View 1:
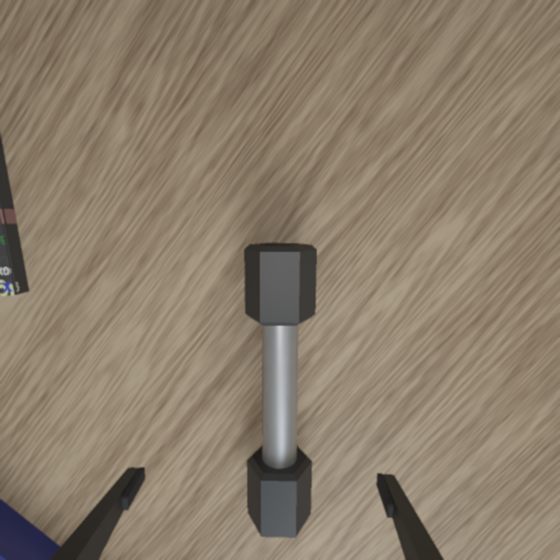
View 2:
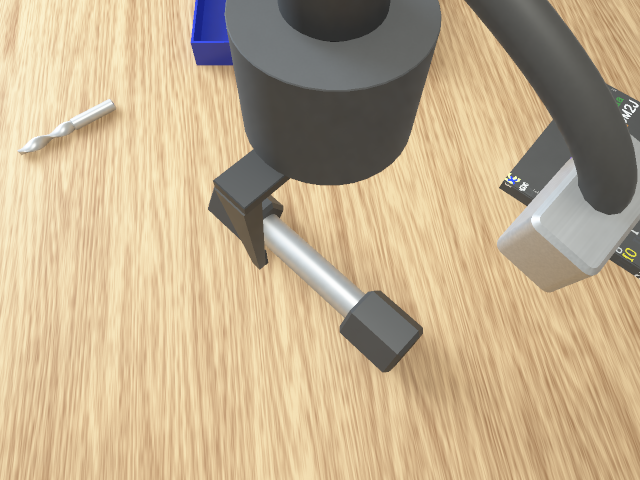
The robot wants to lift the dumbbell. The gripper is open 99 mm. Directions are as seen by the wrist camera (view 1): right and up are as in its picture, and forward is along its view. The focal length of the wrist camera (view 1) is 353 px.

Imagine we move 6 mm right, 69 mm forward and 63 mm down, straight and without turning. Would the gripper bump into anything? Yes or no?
No

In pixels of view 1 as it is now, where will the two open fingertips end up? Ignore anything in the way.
[197, 512] and [356, 516]

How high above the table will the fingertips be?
50 mm

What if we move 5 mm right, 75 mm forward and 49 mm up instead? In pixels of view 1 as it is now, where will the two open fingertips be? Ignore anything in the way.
[198, 332] and [352, 335]

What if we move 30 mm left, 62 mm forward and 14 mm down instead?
[135, 439] and [298, 444]

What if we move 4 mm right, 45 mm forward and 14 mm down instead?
[183, 453] and [361, 458]

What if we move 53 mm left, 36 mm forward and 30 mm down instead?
[72, 492] and [257, 497]

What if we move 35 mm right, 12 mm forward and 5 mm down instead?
[231, 469] and [445, 475]

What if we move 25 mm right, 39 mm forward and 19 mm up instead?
[218, 397] and [402, 402]
